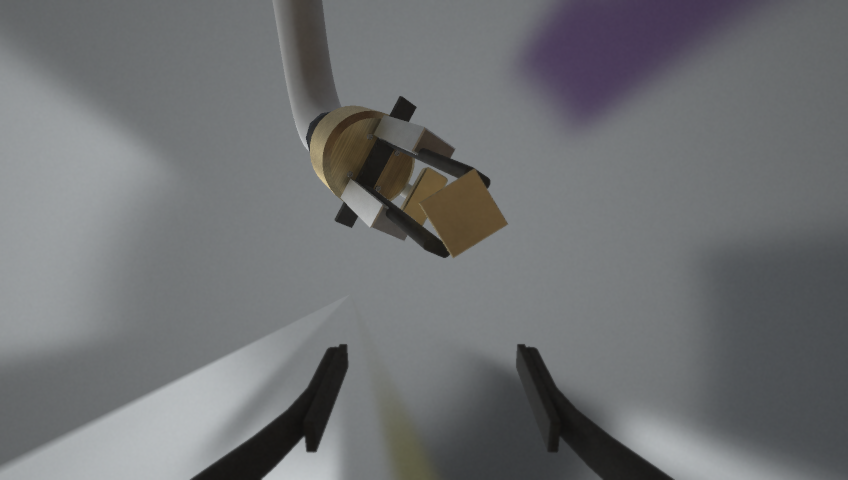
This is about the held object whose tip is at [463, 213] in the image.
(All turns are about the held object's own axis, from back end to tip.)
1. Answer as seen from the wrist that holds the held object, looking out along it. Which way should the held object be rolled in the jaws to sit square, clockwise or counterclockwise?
clockwise
